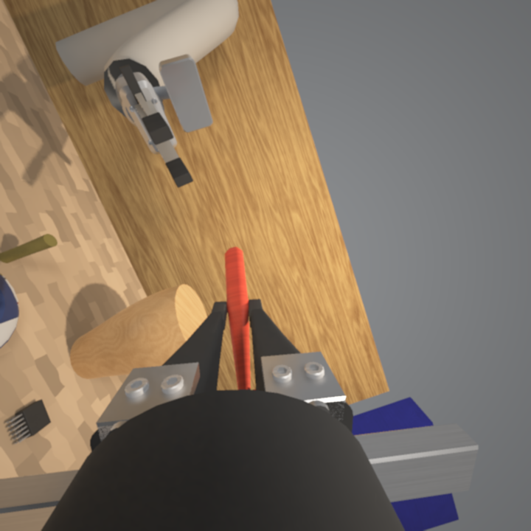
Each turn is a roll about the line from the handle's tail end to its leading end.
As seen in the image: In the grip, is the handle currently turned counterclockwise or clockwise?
counterclockwise
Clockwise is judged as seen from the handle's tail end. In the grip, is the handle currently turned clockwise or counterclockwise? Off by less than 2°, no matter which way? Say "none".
counterclockwise
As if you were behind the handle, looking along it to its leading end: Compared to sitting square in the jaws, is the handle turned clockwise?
no
